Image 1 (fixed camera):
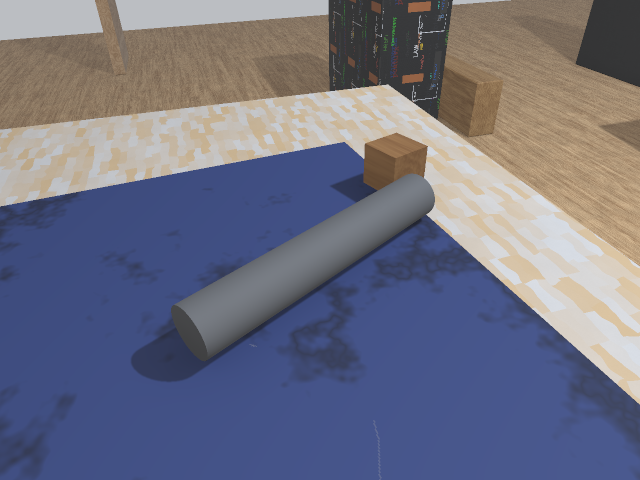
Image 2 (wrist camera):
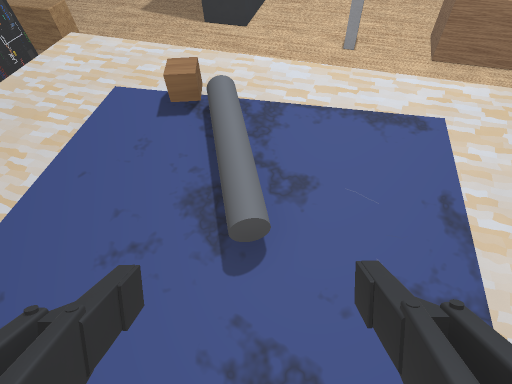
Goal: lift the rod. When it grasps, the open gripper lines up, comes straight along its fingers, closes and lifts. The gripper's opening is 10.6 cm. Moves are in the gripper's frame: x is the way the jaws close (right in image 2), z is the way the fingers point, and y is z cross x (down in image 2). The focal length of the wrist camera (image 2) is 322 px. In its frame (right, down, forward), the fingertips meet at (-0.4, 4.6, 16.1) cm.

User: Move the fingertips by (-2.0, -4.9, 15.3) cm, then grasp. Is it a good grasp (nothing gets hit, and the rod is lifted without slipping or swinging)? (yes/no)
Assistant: no

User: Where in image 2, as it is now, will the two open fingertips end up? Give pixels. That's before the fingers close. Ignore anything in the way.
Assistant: (176, 160) and (289, 156)

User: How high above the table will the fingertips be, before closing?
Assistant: 4.1 cm
